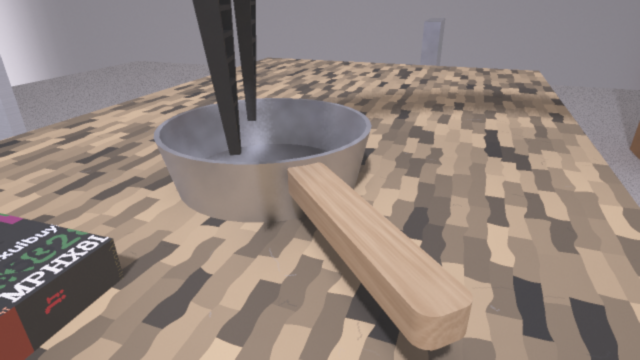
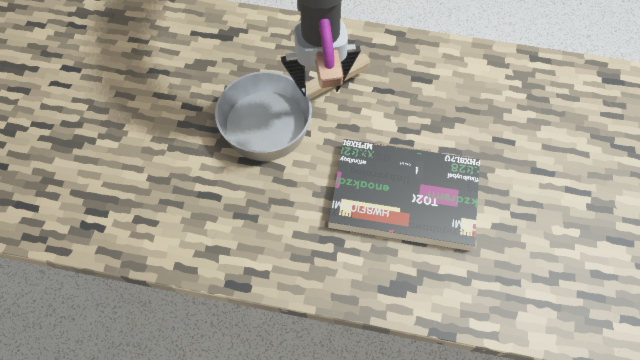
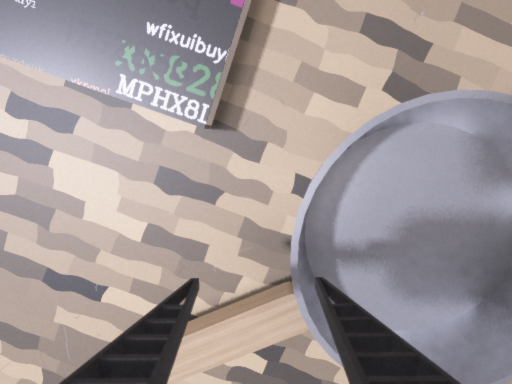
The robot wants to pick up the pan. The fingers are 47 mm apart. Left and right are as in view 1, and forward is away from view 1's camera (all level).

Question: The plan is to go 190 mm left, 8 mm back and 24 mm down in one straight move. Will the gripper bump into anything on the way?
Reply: No
